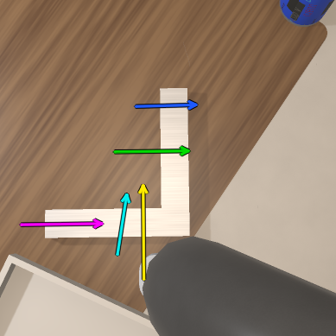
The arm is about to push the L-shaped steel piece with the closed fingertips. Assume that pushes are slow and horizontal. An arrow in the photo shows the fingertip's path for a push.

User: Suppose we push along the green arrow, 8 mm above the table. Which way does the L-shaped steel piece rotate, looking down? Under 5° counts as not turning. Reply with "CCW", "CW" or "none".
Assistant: CW
